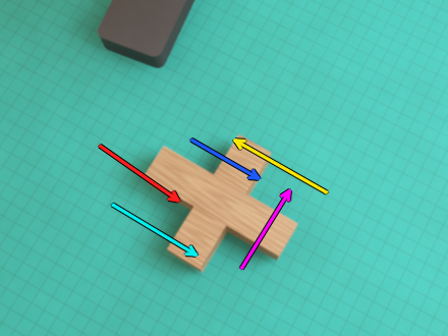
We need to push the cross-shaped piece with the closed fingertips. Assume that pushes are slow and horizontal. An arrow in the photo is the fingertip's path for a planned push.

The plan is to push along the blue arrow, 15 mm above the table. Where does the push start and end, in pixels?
From (191, 140) to (258, 178)

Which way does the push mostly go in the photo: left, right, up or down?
right

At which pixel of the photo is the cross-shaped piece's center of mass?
(220, 203)

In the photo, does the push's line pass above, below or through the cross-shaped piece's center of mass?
Above it

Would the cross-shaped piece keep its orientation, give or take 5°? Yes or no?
No
